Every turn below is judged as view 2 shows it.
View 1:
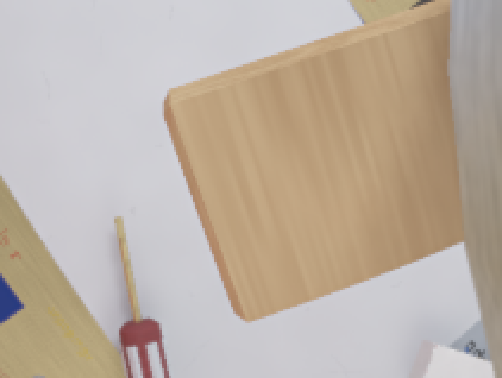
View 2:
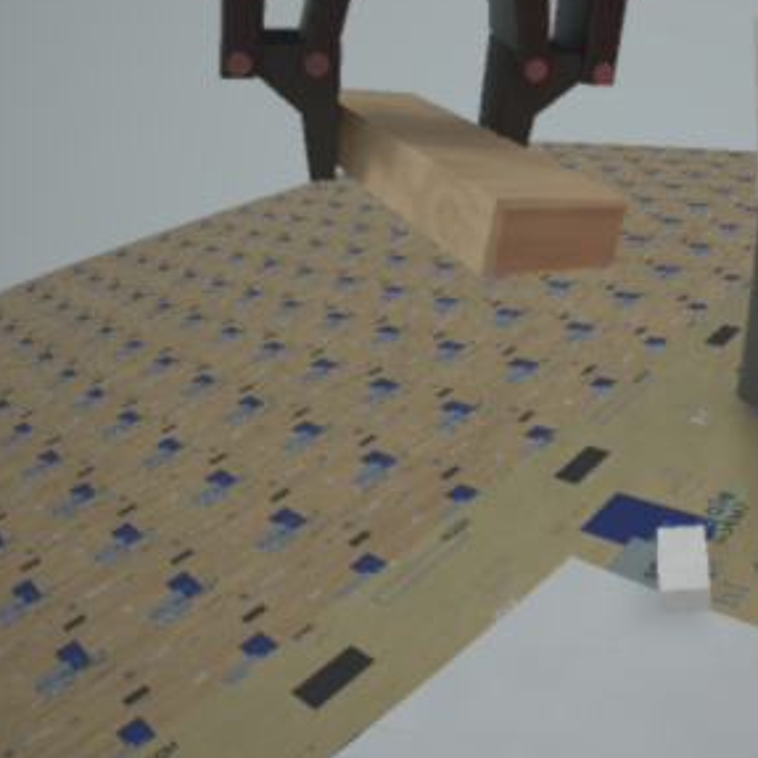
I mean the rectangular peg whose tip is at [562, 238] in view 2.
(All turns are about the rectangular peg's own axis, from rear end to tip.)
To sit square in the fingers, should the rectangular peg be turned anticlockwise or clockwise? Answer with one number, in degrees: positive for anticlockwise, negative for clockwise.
+7.1
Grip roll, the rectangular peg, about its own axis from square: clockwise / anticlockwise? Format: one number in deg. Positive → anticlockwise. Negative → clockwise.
-7.1
